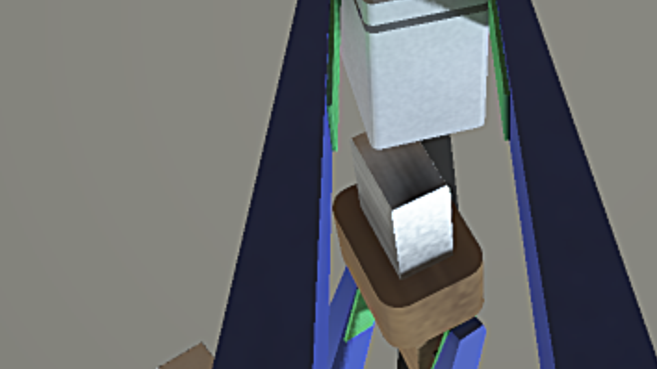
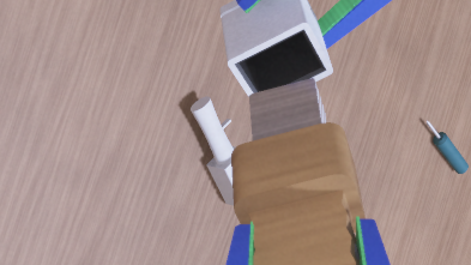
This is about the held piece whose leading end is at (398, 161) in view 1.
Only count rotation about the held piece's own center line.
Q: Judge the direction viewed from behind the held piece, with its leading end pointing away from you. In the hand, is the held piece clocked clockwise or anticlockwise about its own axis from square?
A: Anticlockwise
